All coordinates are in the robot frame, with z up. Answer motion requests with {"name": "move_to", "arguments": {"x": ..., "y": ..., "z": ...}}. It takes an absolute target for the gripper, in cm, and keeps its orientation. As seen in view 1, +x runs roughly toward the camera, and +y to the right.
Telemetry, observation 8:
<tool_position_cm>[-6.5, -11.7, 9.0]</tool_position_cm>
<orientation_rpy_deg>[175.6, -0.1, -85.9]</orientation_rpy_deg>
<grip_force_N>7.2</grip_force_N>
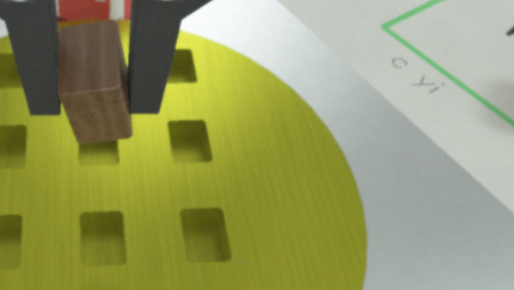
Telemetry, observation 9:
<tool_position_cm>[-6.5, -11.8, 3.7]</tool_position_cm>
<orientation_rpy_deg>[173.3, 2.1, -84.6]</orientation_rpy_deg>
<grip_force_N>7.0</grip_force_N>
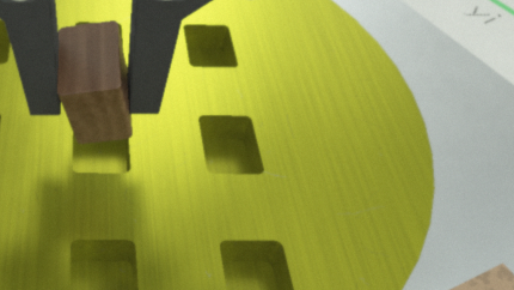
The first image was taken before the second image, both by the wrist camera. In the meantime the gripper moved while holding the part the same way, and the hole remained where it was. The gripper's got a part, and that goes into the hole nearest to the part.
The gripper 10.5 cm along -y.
{"name": "move_to", "arguments": {"x": -6.5, "y": -22.3, "z": 3.7}}
